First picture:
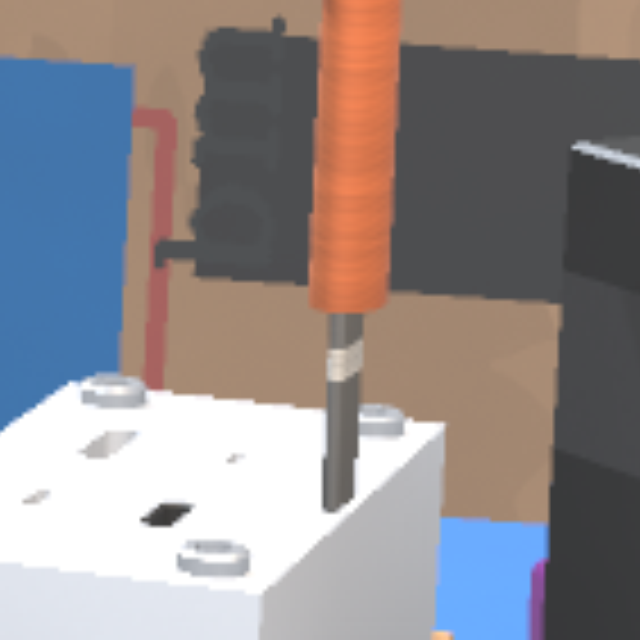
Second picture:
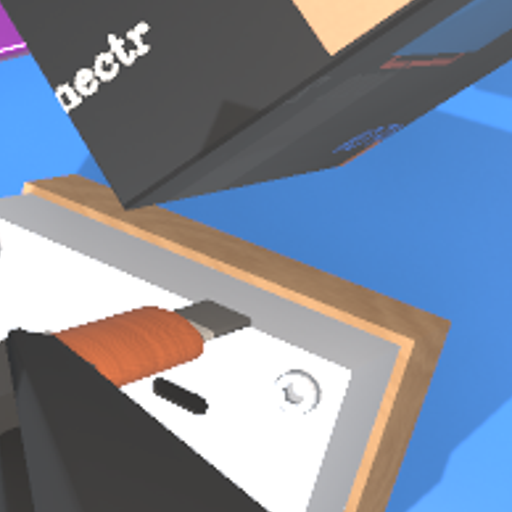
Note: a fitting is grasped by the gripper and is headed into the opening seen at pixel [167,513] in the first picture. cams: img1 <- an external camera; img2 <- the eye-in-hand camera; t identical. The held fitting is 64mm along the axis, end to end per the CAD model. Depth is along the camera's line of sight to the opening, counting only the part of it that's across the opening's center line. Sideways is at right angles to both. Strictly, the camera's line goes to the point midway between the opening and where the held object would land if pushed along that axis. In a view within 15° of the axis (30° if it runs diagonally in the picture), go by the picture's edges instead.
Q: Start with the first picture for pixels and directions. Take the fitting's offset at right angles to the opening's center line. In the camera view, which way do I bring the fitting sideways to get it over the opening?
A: To the left

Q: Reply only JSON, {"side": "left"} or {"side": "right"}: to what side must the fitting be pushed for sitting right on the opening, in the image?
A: {"side": "left"}

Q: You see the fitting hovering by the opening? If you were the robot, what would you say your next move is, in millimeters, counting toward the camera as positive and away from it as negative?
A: -8.2 mm

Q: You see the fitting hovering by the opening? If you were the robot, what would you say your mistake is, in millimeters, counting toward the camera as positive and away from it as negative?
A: +8.2 mm

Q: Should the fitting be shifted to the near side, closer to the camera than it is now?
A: No

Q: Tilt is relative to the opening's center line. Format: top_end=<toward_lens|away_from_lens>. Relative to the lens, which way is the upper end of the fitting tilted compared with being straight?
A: top_end=away_from_lens

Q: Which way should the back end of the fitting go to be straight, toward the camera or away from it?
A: Toward the camera, by 2°.
